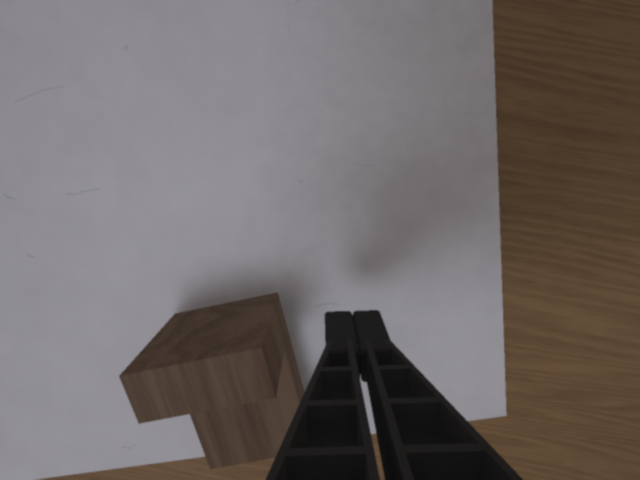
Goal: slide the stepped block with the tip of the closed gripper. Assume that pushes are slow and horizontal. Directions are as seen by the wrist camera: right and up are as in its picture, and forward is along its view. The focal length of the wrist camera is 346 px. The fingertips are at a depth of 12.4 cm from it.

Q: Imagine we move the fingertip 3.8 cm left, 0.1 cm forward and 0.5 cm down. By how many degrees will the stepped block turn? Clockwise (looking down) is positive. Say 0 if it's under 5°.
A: -19

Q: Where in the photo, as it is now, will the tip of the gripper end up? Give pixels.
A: (248, 337)

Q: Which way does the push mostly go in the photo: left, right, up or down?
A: left

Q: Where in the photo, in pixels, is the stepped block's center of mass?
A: (234, 376)

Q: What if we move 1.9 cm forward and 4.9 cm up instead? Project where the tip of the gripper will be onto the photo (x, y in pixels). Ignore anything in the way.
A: (348, 194)
